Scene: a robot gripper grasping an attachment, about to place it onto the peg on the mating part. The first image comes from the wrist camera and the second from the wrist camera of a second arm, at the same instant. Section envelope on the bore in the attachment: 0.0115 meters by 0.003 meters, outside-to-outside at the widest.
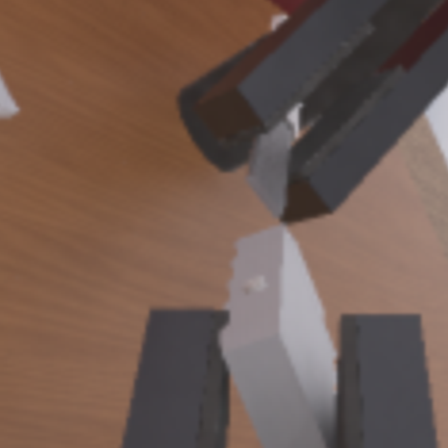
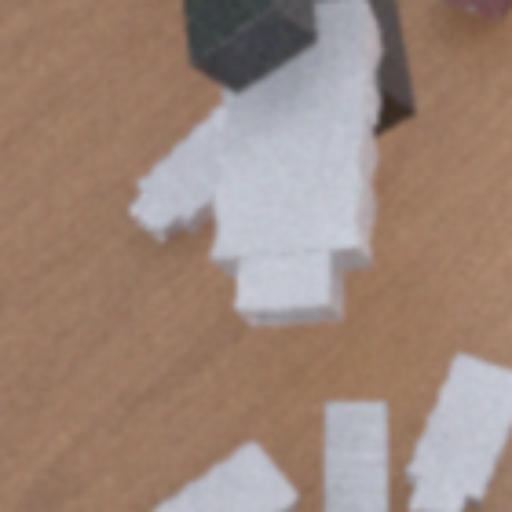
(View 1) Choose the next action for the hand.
Tilt the attachment's back end 3 degrees to the far side, pivoting on its leading end. Turn it 15 degrees counterclockwise, as seen from its back end. Move the attachment 6.2 mm left and 10.3 mm to the near side. Then push it straight on.
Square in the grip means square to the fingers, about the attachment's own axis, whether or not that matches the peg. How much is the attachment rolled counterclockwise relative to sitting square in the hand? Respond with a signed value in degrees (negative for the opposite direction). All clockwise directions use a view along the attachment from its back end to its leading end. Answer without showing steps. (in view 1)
22
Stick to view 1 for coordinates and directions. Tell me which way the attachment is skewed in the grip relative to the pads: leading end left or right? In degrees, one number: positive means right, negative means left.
0
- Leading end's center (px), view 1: (287, 280)
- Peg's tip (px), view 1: (264, 196)
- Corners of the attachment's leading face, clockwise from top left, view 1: (250, 248), (292, 232), (323, 311), (282, 326)
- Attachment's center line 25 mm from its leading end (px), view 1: (285, 329)
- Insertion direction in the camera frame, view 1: [0.03, -0.37, 0.93]
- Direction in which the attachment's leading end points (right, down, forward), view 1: [0.02, -0.32, 0.95]
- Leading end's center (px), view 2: (289, 316)
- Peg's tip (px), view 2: (356, 404)
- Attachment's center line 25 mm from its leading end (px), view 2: (296, 185)
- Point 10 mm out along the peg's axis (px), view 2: (356, 349)
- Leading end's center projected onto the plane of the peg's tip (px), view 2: (287, 408)
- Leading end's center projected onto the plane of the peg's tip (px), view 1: (289, 247)
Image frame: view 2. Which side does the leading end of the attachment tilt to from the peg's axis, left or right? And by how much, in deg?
2 degrees left
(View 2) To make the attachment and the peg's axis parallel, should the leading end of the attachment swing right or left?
Right
